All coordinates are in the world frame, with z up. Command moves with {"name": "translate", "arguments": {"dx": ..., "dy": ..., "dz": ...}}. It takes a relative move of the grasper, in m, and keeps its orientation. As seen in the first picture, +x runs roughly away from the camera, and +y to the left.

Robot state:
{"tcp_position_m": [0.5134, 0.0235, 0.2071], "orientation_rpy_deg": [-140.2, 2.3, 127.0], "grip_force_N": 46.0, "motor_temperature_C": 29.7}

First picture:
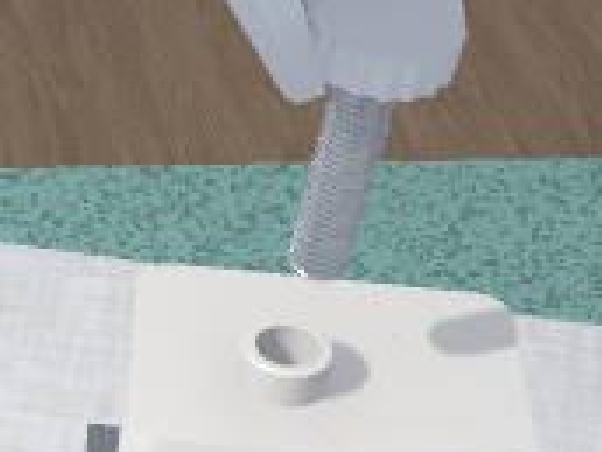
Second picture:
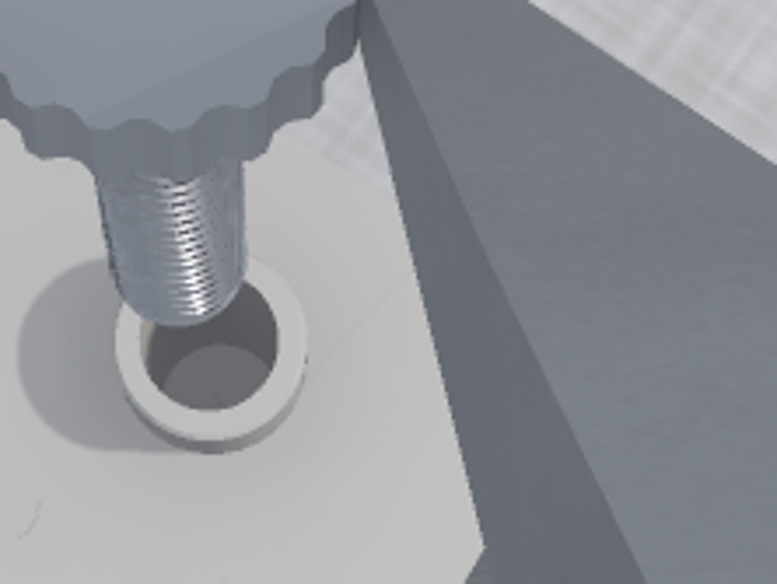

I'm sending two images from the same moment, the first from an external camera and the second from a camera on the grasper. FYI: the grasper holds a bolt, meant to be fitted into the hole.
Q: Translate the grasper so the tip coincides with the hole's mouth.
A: {"name": "translate", "arguments": {"dx": 0.0009, "dy": 0.0028, "dz": -0.0218}}

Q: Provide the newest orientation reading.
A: [-140.2, 2.3, 127.0]
